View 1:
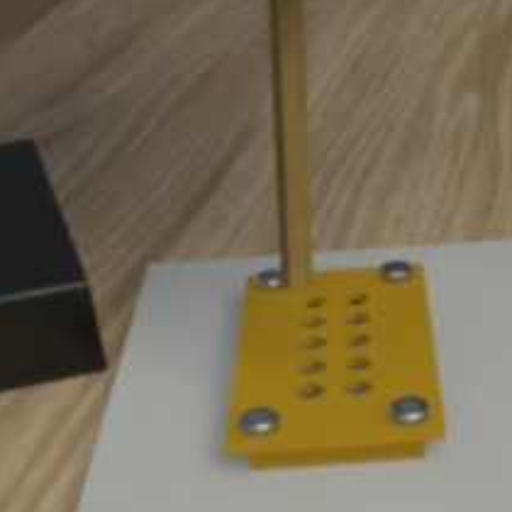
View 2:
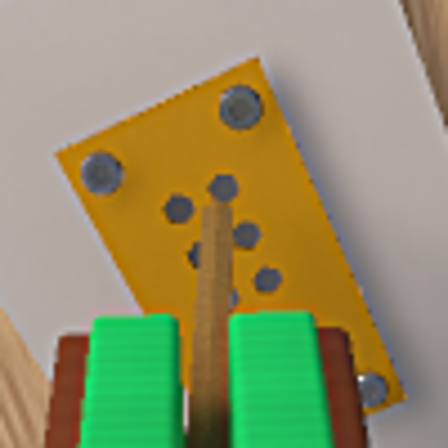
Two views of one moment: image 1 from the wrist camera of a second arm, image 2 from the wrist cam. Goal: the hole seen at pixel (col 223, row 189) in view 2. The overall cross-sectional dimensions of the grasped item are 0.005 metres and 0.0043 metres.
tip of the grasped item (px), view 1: [297, 287]
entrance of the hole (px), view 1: [310, 391]
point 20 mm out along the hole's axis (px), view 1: [297, 281]
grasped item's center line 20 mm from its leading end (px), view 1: [292, 160]
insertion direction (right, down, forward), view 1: [0.04, 0.82, 0.57]
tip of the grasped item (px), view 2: [217, 214]
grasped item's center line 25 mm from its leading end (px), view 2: [214, 299]
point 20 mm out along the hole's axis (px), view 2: [226, 231]
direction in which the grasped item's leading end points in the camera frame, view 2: [-0.02, -0.58, 0.81]
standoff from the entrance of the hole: 20.2 mm
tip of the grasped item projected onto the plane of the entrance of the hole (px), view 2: [216, 174]
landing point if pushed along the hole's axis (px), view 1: [310, 399]

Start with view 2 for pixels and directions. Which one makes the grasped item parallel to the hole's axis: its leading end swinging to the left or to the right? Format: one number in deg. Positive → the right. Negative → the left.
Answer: -2.0

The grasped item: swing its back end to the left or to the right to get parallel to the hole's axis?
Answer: right

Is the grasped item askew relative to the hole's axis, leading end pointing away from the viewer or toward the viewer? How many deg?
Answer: 5.6 degrees toward

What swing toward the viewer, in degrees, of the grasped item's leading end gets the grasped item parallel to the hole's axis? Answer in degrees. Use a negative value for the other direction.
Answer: -5.6

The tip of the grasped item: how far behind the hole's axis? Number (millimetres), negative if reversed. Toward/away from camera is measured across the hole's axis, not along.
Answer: -2.6

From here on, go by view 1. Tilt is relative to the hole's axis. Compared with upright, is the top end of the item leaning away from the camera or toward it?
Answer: away

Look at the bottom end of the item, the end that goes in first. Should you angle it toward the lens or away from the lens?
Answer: away
